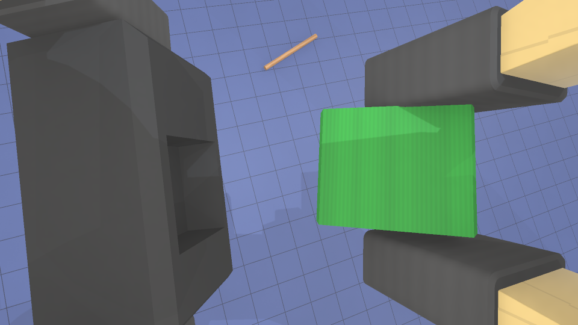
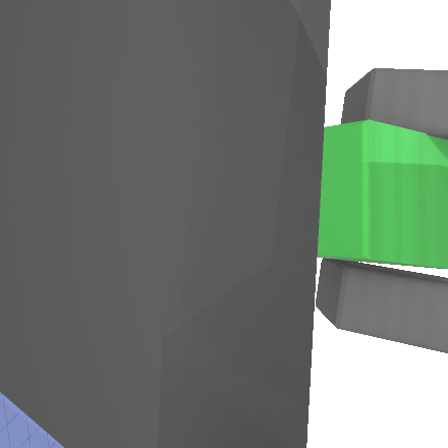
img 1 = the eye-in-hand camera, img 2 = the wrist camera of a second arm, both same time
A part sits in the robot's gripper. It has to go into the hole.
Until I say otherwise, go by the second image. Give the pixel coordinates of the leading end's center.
(299, 190)
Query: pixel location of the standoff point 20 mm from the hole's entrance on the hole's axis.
(293, 197)
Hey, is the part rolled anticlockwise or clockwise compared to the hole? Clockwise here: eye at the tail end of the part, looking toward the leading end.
Clockwise
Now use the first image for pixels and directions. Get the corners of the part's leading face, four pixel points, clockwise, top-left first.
(320, 113), (338, 134), (335, 214), (316, 220)
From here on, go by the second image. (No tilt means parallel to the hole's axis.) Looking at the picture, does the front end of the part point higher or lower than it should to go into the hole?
higher
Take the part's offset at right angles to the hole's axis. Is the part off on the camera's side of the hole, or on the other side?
the other side
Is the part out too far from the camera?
Yes
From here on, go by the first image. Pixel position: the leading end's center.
(329, 170)
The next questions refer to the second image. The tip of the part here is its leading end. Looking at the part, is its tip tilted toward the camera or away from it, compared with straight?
away
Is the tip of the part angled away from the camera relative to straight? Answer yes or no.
yes
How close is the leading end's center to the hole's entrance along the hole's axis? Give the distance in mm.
26 mm
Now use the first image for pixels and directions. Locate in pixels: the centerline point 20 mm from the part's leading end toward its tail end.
(439, 173)
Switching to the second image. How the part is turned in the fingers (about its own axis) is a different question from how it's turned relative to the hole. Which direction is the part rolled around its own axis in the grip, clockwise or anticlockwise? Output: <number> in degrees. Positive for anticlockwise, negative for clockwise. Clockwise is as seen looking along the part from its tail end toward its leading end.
-7.7
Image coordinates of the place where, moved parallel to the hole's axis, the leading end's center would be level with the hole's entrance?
(184, 195)
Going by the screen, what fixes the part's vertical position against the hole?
Bring it lower
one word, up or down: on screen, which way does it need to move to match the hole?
down
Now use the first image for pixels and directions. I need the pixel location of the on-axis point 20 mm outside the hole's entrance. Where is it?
(296, 177)
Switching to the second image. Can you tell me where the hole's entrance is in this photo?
(201, 202)
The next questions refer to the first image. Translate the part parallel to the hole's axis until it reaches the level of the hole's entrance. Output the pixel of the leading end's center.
(205, 184)
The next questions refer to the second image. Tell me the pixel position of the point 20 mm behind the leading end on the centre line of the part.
(386, 205)
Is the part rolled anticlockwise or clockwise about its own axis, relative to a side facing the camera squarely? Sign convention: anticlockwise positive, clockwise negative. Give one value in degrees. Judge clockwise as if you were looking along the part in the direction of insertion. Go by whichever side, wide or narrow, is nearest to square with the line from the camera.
-11.5
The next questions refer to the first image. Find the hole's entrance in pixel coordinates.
(200, 188)
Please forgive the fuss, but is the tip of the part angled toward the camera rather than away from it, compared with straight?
No
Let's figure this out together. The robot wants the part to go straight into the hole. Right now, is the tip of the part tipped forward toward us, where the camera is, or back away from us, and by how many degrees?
Back away from us, 9.6 degrees.
